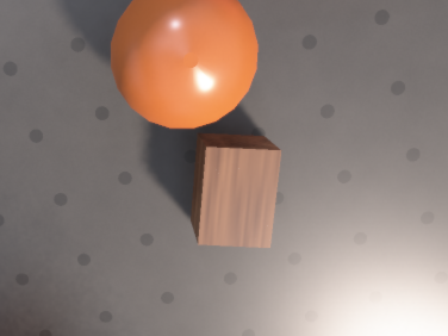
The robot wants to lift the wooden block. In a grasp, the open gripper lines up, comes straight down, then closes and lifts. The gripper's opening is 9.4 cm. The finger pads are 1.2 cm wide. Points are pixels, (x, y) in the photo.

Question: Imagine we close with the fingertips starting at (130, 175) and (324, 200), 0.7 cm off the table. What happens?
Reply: It's held firmly, and lifts cleanly.
